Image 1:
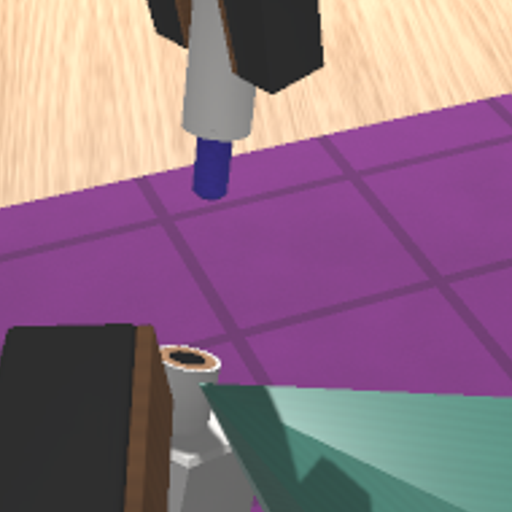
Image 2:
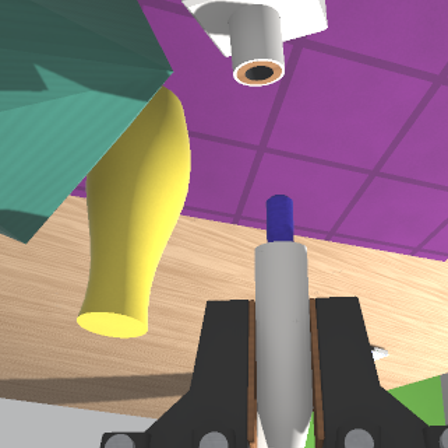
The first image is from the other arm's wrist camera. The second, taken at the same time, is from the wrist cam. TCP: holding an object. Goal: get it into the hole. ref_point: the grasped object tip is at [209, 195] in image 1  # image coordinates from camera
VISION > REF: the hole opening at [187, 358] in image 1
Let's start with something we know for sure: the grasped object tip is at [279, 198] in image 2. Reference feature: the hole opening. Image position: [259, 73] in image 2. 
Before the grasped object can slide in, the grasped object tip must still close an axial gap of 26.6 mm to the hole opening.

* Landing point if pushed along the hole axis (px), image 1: [178, 354]

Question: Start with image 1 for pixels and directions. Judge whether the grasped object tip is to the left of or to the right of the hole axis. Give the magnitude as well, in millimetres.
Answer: 1.5 mm left

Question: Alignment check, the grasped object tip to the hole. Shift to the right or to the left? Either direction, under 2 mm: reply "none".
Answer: none
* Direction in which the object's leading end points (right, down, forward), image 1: [-0.14, 0.87, 0.47]

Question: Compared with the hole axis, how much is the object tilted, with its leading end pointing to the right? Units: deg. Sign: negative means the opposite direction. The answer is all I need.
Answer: 4
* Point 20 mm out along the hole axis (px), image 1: [210, 239]
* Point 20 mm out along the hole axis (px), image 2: [267, 168]
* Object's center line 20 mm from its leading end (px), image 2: [281, 293]

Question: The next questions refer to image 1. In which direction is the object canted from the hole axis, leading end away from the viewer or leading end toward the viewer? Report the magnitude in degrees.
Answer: 9 degrees away

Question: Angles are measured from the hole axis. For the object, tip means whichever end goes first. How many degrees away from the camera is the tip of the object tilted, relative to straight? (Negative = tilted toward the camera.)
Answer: 9°
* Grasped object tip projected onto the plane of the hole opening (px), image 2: [267, 71]
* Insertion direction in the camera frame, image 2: [-0.09, -1.00, 0.03]
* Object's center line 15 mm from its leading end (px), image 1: [218, 102]

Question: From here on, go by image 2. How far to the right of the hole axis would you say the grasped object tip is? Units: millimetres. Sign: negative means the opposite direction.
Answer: 1.8

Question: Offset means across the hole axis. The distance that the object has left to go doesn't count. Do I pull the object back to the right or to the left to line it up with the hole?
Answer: left

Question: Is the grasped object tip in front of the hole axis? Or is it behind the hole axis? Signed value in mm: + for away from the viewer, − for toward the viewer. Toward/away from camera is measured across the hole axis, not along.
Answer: -0.5
